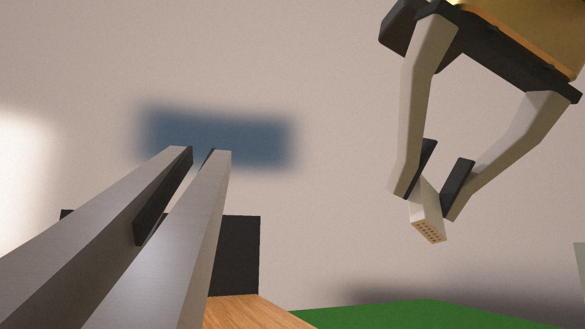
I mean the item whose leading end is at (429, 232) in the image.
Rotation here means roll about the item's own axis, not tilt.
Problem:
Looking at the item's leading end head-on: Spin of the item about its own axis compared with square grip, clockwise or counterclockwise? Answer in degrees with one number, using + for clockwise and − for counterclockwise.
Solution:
20
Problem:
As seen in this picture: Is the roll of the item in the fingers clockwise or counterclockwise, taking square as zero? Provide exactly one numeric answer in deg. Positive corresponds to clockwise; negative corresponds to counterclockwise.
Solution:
20
